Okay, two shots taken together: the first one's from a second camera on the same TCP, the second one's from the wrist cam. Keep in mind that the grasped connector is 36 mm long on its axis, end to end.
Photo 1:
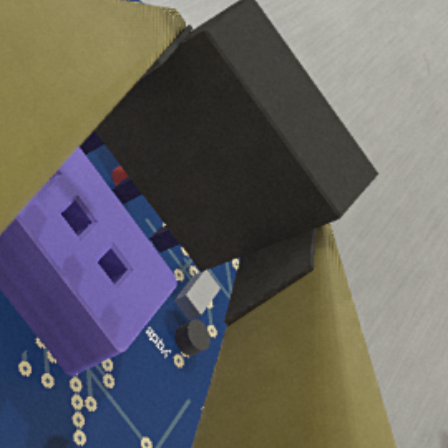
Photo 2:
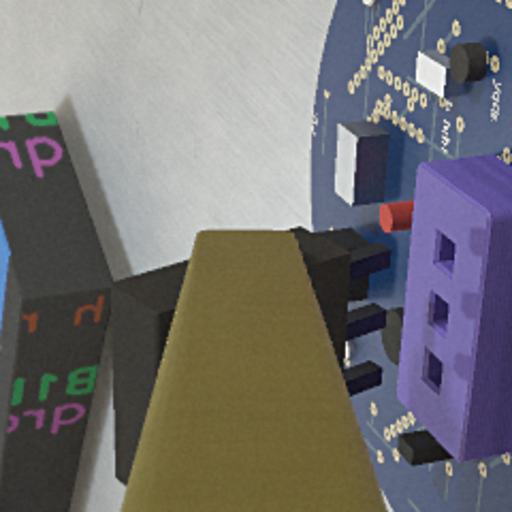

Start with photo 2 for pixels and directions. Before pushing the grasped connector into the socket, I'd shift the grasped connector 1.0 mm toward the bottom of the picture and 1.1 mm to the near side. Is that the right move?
Not yet. Tilt the grasped connector's rear end 8 degrees toward the top of the picture and 13 degrees to the far side, pivoting on its leading end. Then make that move, and slide it straight in.
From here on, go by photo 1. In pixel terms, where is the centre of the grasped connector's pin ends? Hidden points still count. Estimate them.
(123, 191)
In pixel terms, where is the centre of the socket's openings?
(78, 217)
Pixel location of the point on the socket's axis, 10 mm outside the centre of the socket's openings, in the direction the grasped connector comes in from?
(131, 186)
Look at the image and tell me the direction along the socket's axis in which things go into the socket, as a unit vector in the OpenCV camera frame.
[-0.77, 0.43, 0.47]
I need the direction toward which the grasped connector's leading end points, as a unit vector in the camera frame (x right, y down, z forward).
[-0.65, 0.32, 0.69]
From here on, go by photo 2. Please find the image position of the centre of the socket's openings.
(438, 314)
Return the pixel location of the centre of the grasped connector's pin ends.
(379, 314)
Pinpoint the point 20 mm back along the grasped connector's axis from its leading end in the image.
(248, 361)
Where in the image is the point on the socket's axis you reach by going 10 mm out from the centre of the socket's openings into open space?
(364, 325)
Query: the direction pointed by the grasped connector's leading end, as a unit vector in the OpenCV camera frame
[0.81, -0.27, 0.53]
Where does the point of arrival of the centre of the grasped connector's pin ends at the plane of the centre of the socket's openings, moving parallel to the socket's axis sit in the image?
(432, 306)
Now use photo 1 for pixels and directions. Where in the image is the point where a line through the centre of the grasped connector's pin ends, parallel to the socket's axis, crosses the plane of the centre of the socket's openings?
(85, 213)
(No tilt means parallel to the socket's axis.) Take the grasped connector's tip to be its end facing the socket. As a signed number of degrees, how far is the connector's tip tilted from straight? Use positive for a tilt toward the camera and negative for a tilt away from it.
-15°
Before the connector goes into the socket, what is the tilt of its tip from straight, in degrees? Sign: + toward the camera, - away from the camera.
-15°
